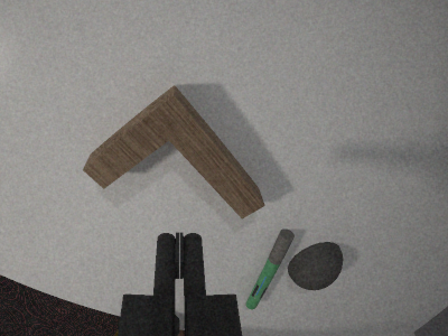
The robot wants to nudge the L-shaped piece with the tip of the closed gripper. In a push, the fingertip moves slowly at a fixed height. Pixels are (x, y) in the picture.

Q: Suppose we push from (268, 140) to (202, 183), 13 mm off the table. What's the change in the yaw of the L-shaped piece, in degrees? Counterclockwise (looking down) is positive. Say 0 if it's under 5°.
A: -29
